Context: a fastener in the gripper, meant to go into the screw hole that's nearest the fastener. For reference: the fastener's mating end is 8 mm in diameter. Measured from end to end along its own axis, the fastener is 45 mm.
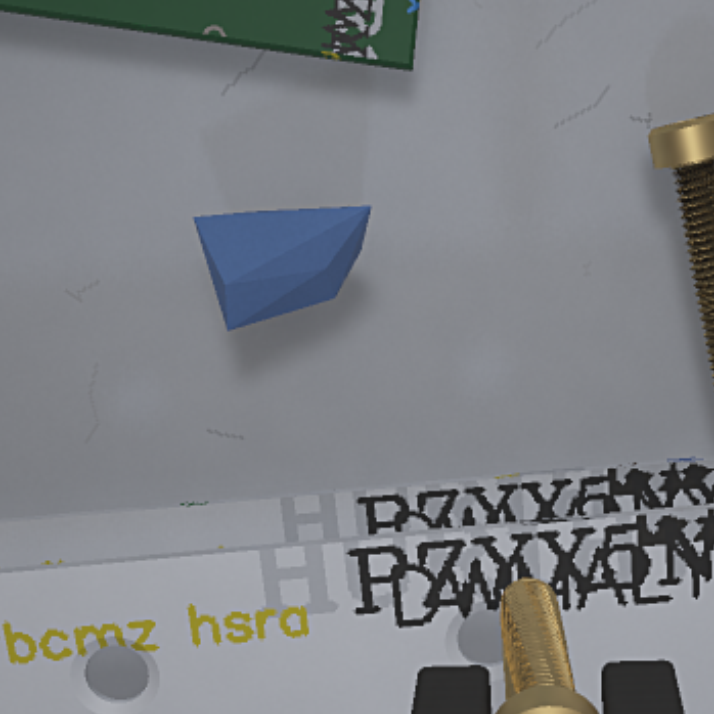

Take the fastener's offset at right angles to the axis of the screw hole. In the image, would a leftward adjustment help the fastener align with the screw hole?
Yes
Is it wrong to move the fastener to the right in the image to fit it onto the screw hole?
Yes
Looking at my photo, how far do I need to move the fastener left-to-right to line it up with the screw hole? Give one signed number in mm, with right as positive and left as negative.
-6.5 mm
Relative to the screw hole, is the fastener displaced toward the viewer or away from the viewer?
Toward the viewer
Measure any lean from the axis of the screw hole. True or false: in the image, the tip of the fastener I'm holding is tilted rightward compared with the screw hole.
True
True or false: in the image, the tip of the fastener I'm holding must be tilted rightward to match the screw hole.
False
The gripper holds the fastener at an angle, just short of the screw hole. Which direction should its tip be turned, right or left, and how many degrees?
Left, 2 degrees
